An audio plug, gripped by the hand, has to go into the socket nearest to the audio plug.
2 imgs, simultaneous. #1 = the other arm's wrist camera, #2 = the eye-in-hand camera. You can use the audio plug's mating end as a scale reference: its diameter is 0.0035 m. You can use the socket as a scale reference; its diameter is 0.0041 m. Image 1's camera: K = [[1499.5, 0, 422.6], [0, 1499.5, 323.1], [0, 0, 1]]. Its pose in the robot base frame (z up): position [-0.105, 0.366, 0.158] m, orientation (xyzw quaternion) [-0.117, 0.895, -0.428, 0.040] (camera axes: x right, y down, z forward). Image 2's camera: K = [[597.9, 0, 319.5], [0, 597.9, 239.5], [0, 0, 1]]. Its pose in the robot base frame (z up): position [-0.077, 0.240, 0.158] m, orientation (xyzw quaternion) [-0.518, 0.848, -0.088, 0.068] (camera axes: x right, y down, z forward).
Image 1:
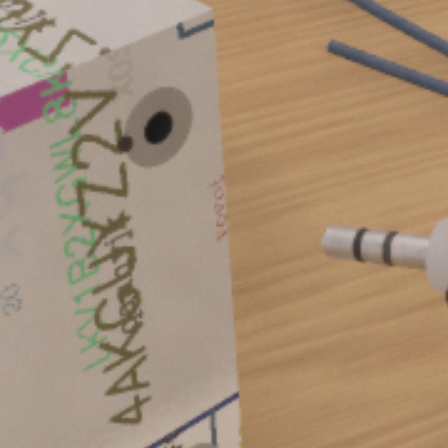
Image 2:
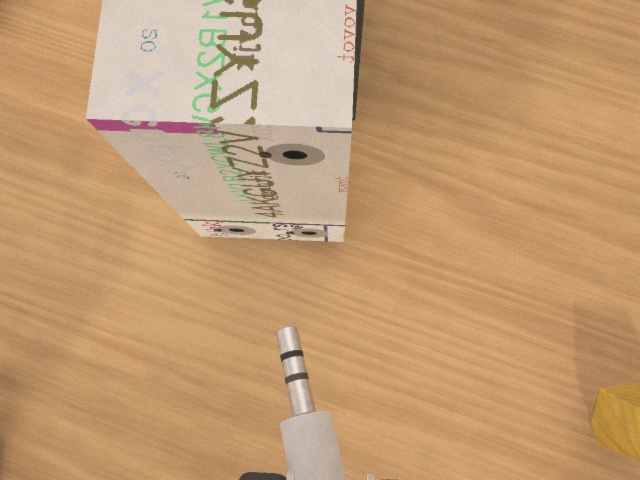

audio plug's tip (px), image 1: [327, 240]
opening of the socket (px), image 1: [158, 127]
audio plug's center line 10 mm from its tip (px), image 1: [410, 251]
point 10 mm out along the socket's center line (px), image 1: [215, 162]
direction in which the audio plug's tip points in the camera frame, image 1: [-0.87, -0.13, 0.48]
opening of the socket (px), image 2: [294, 154]
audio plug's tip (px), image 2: [285, 327]
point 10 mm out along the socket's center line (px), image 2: [291, 213]
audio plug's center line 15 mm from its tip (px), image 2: [306, 425]
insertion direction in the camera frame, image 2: [0.05, -0.97, 0.22]
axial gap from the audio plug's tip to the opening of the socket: 28 mm
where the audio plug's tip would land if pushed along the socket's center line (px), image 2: [295, 157]
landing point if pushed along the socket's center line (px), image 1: [159, 137]
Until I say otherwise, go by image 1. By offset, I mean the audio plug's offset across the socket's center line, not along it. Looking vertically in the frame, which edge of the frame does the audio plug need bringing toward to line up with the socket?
The top edge
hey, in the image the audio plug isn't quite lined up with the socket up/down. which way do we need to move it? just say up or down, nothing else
up
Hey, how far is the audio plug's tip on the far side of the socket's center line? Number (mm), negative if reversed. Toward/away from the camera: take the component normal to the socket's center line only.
+1
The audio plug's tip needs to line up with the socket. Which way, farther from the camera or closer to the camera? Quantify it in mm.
1 mm closer
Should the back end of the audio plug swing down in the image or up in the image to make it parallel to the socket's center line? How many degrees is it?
21° down
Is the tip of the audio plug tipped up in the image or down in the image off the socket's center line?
down
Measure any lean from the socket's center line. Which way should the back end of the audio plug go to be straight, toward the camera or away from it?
Toward the camera, by 2°.
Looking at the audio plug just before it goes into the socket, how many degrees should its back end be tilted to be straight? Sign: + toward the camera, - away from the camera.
+2°
